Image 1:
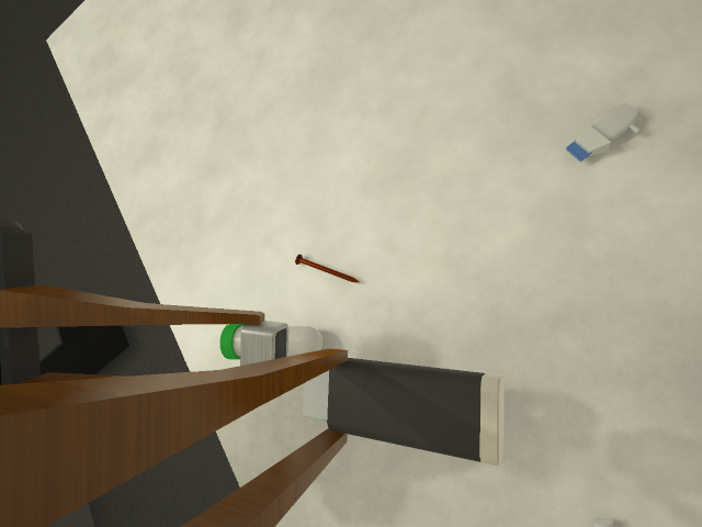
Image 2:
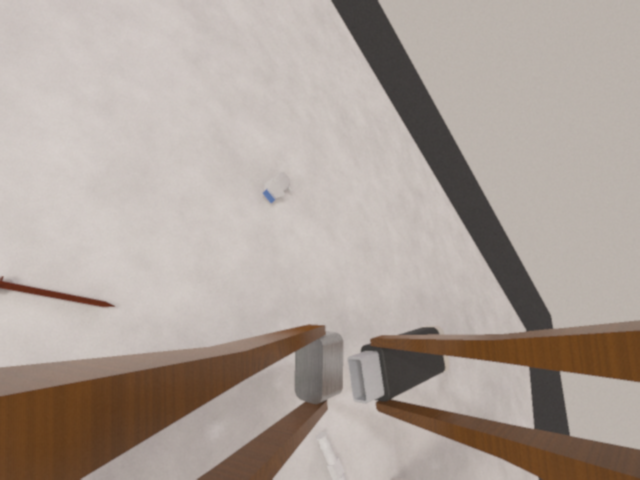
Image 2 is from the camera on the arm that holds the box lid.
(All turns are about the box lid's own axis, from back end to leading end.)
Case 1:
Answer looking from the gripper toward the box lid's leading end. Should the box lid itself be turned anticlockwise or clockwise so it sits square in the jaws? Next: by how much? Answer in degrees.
anticlockwise, 0.3 deg

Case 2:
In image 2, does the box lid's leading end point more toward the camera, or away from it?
away

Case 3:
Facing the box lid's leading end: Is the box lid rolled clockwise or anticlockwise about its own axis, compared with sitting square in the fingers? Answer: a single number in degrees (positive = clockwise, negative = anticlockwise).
-0.3

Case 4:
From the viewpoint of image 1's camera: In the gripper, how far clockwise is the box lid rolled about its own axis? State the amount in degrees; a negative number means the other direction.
-0.3
